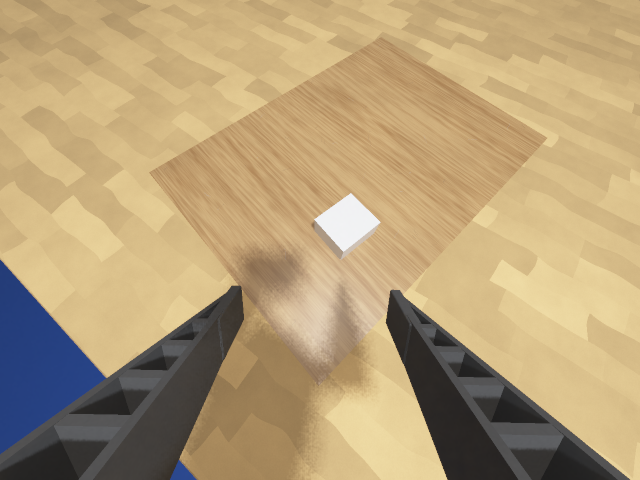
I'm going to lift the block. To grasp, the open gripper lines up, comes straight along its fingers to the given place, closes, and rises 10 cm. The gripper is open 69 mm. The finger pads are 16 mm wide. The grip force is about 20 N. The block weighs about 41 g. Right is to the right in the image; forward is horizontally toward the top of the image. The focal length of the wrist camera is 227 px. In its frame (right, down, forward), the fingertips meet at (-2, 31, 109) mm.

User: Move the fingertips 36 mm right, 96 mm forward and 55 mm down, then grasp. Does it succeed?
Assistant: No.
